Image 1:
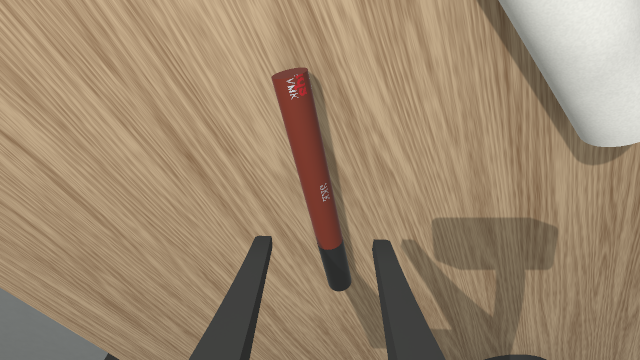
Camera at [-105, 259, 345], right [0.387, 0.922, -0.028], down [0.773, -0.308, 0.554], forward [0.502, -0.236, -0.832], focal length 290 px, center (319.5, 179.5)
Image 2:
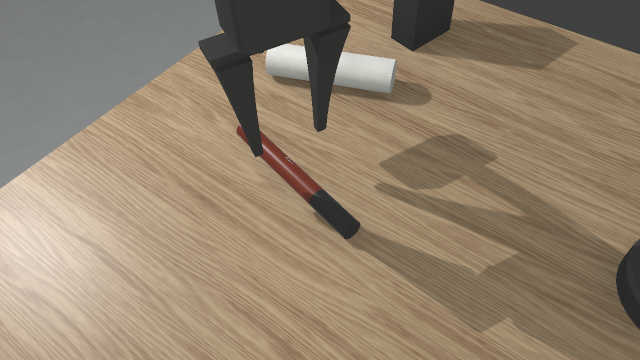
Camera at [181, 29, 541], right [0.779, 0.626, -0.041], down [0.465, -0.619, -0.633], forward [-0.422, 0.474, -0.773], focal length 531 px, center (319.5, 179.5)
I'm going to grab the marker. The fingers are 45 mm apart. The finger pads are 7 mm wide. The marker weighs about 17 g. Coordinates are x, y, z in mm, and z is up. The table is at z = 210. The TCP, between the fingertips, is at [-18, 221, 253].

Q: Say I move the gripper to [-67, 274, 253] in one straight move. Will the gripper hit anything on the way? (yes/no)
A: no

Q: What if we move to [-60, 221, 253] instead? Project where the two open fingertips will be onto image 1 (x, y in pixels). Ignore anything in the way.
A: [220, 167] and [340, 170]

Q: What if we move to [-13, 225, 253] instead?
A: [284, 246] and [383, 250]
